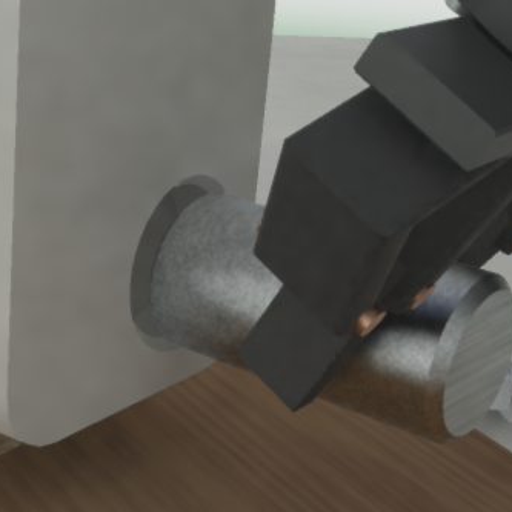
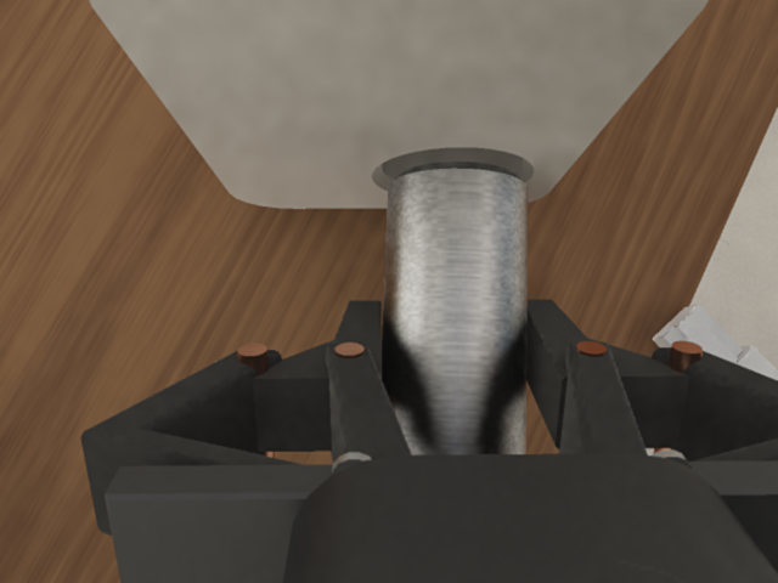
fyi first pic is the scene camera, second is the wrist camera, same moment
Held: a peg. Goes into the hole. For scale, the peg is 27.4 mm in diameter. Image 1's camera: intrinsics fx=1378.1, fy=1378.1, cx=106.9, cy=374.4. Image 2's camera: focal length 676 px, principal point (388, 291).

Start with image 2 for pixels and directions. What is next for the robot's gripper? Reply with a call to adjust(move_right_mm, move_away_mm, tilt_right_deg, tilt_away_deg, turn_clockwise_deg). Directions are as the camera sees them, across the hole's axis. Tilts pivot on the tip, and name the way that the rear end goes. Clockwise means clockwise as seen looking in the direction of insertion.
adjust(-1.1, -0.7, 3, -1, 0)
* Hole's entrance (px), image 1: (184, 264)
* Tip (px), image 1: (191, 266)
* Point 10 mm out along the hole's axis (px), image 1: (232, 278)
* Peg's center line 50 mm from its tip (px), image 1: (449, 352)
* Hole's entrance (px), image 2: (452, 176)
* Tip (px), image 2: (457, 180)
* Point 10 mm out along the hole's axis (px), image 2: (453, 225)
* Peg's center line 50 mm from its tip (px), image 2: (451, 438)
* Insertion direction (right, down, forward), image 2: [-0.01, -0.99, 0.15]
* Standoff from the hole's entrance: 1 mm
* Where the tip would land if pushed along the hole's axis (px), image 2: (457, 177)
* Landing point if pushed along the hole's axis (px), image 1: (187, 265)
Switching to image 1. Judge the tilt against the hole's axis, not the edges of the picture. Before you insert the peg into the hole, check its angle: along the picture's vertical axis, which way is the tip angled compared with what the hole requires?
Up
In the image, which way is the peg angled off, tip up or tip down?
Tip up
